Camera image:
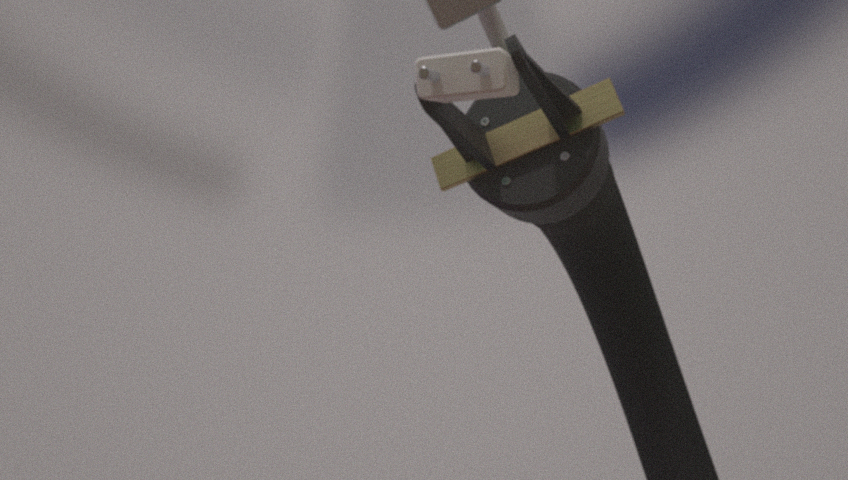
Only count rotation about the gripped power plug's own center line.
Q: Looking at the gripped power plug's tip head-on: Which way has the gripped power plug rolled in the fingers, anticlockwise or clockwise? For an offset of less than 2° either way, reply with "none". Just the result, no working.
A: clockwise

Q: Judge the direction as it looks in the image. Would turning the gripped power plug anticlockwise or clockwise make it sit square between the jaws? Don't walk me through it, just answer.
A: anticlockwise

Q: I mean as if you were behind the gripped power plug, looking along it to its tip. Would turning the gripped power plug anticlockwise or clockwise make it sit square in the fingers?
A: clockwise

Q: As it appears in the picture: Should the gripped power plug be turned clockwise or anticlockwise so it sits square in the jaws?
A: anticlockwise
